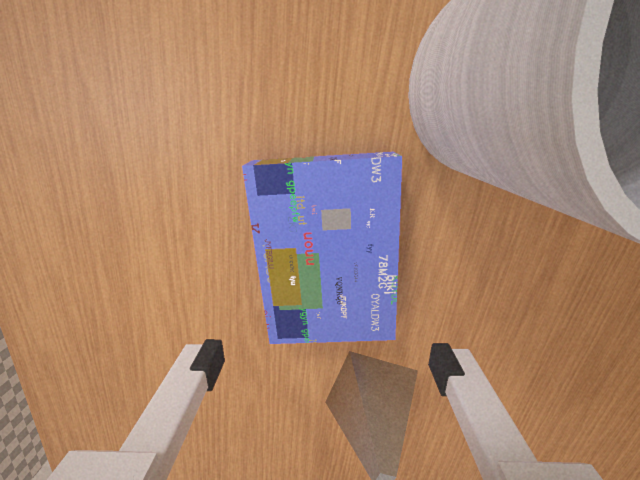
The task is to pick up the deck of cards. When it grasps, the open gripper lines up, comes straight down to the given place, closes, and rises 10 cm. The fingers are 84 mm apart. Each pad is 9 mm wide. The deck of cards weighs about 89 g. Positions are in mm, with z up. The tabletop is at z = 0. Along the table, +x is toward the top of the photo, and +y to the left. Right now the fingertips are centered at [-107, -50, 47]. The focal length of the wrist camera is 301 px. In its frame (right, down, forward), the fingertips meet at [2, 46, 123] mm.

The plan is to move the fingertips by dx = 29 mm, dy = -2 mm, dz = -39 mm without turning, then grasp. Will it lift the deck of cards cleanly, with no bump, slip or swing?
Yes.

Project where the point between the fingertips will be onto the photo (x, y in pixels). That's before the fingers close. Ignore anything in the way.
[330, 249]

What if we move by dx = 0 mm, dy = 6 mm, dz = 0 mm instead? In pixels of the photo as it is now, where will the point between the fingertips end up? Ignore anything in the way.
[311, 351]

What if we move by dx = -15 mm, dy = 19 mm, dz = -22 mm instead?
[288, 344]

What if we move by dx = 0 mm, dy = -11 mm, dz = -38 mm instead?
[346, 300]

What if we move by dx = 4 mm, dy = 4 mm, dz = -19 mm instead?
[317, 316]

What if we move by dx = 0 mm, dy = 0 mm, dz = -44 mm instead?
[326, 293]

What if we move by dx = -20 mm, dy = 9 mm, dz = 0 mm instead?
[305, 388]
